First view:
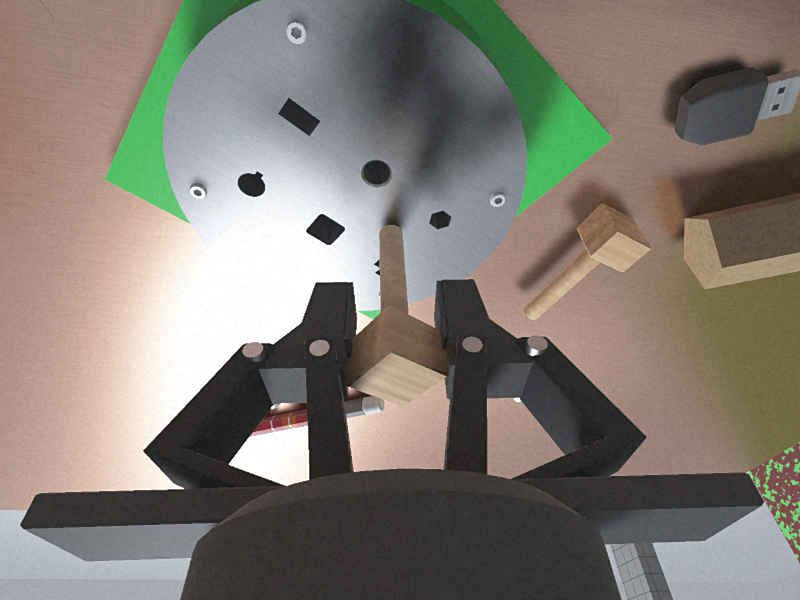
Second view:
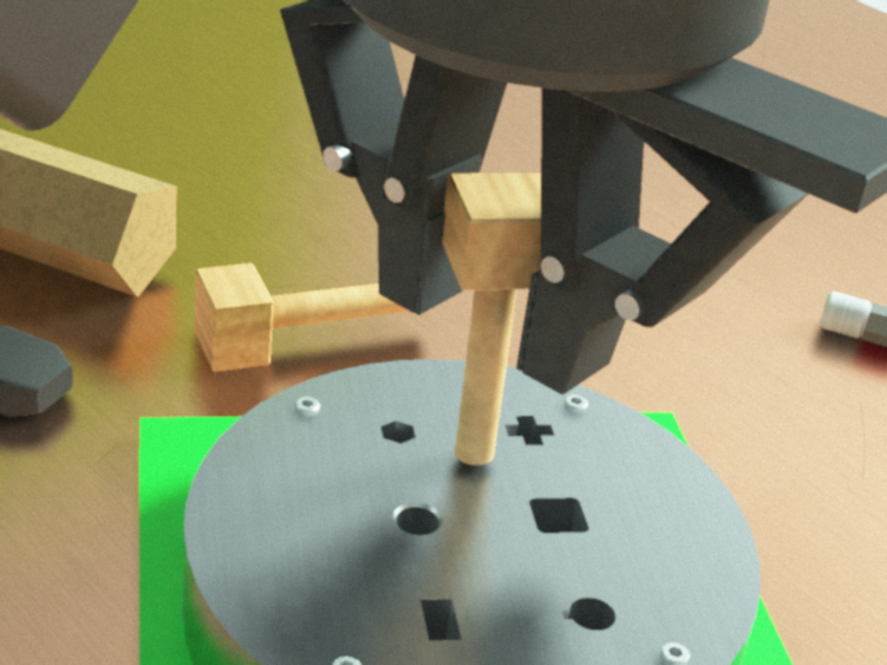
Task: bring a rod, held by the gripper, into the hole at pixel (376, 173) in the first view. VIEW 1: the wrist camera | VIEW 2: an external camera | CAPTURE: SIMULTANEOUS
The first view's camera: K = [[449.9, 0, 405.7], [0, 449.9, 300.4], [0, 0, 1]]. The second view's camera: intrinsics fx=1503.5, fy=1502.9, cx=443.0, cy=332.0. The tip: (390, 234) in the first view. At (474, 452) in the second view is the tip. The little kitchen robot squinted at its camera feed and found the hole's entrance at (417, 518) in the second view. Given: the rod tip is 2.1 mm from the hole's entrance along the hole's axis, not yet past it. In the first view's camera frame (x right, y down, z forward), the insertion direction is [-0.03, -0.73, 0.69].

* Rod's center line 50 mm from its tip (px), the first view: (396, 359)
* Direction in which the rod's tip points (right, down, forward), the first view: [-0.05, -0.73, 0.68]
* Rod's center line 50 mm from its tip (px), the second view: (503, 227)
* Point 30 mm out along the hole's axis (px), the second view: (435, 386)
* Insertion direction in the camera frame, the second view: [-0.11, 0.83, 0.55]
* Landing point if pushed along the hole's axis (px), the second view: (472, 461)
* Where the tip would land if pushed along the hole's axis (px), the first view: (390, 230)
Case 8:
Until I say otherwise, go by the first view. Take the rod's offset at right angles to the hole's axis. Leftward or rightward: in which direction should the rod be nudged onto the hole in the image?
Leftward
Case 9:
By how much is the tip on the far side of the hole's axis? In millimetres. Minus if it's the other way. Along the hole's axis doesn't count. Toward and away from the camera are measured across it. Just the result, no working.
20.8
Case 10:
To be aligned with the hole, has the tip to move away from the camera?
No
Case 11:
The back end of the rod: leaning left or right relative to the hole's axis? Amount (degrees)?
Right, 1°
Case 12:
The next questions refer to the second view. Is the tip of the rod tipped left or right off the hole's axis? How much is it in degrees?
Right, 1°
